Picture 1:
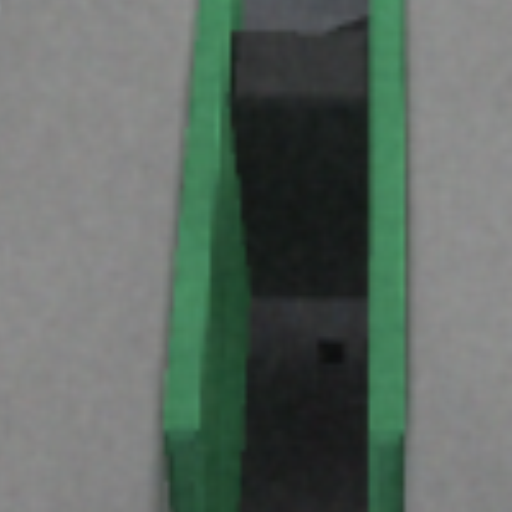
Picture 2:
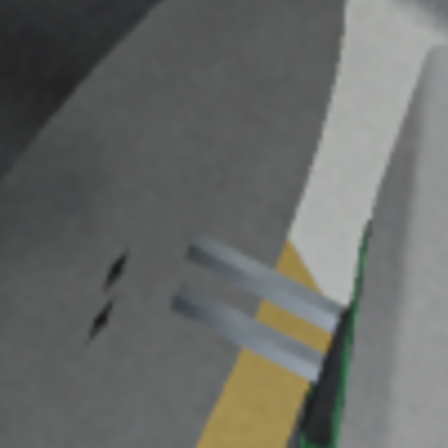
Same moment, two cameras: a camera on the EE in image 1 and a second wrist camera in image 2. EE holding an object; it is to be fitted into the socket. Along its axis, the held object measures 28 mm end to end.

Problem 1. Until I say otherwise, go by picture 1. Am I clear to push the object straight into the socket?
Not yet. Swing the object's back end 2° closer to the camera, pivoting on its tip. Shift the object 1.9 mm right and 1.1 mm closer to the camera. Then guide it straight in.
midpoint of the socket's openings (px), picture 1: (355, 351)
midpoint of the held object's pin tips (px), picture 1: (316, 319)
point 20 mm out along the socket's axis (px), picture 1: (347, 199)
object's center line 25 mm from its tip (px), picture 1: (302, 93)
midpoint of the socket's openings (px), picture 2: (108, 296)
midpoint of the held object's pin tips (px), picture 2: (184, 270)
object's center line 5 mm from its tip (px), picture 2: (302, 330)
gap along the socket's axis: 2.2 mm
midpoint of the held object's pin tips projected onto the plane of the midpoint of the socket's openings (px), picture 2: (133, 243)
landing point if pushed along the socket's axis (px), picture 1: (317, 334)

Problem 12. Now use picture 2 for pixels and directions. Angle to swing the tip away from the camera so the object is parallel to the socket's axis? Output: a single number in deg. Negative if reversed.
2
